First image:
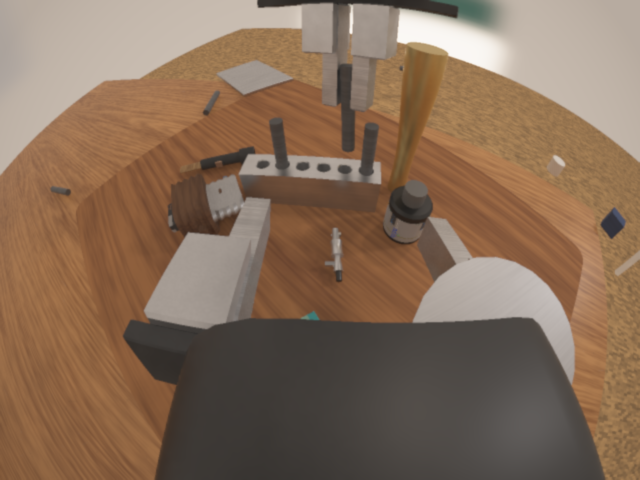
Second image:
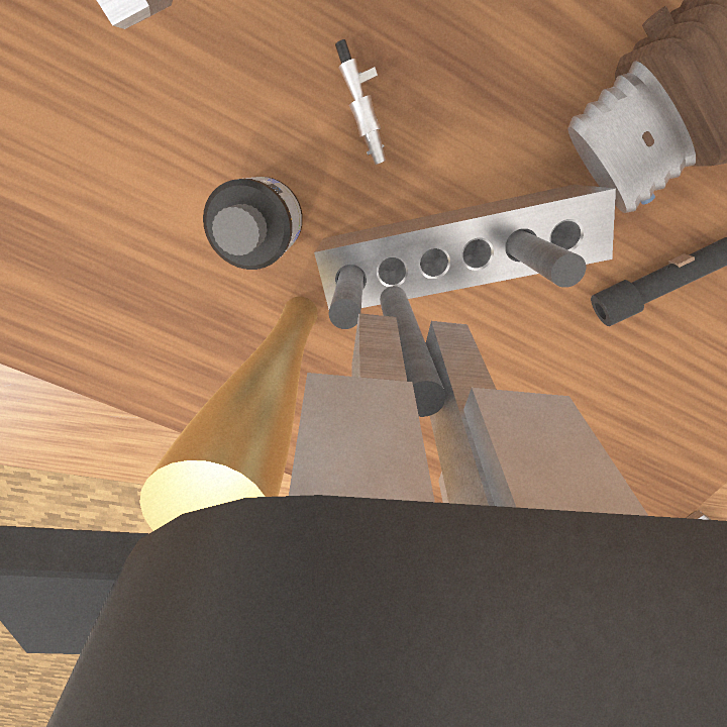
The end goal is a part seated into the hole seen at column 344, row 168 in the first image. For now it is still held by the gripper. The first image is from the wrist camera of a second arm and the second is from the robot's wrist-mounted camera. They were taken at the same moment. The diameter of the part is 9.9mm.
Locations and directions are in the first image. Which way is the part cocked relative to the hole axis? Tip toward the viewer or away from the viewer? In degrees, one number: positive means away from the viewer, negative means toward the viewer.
-4.0
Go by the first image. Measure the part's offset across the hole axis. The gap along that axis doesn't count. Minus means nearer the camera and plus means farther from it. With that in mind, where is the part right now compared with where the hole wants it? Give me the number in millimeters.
+6.3 mm
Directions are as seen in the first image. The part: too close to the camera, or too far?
Too far
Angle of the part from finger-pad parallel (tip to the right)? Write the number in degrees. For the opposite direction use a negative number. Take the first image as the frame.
0.7
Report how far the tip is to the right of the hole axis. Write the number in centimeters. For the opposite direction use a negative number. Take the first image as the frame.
0.16
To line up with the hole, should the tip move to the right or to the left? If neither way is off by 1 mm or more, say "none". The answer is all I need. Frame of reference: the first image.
left
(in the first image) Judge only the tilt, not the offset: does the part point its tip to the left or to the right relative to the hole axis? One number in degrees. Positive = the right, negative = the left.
2.8
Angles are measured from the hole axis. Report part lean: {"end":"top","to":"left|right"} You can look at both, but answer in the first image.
{"end":"top","to":"left"}
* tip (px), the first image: (348, 148)
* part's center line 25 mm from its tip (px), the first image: (348, 119)
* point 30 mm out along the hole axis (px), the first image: (346, 137)
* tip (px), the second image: (393, 298)
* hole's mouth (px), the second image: (392, 271)
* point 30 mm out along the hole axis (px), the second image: (396, 293)
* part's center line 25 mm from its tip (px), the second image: (401, 326)
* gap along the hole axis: 1.53 cm
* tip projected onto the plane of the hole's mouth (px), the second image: (391, 287)
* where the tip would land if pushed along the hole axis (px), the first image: (347, 163)
